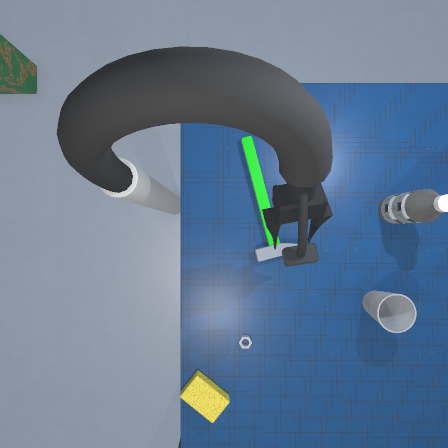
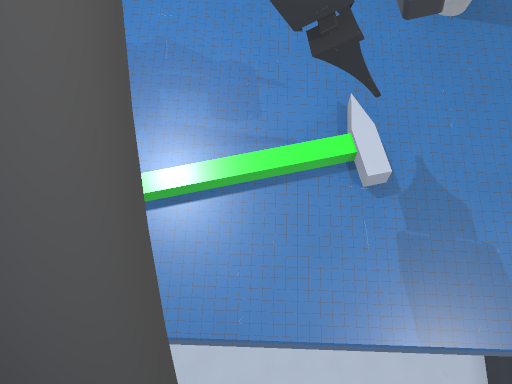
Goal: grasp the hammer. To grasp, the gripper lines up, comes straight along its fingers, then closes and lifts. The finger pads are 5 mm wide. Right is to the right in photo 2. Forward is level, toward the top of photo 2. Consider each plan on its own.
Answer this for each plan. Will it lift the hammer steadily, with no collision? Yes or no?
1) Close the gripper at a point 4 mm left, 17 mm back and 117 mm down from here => Yes
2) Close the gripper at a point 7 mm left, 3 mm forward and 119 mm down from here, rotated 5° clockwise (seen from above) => No
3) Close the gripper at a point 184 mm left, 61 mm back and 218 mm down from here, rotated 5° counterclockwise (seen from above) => No
